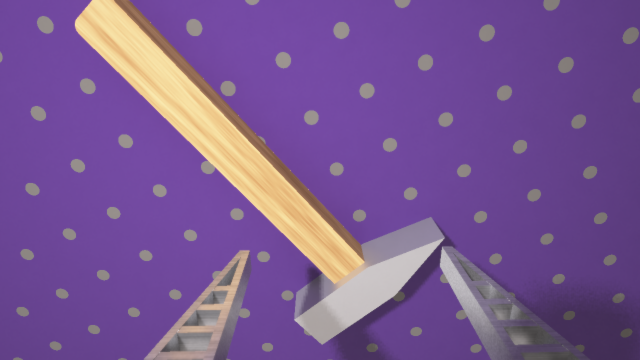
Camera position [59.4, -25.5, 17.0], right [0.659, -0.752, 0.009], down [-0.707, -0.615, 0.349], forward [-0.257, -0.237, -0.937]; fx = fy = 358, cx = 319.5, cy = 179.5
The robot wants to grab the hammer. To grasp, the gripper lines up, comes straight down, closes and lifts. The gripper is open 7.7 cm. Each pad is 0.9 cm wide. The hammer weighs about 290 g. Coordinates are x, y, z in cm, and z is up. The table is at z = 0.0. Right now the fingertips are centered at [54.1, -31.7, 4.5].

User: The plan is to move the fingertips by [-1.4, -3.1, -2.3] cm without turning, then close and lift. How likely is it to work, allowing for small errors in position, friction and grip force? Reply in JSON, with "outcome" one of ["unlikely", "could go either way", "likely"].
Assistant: {"outcome": "could go either way"}

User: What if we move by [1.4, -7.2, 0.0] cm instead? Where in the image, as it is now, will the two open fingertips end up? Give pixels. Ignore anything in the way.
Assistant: [400, 330] and [574, 327]

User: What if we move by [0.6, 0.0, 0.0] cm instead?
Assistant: [259, 251] and [451, 247]

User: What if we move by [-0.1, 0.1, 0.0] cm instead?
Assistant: [246, 260] and [436, 256]

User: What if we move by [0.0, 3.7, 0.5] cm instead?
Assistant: [167, 210] and [376, 206]
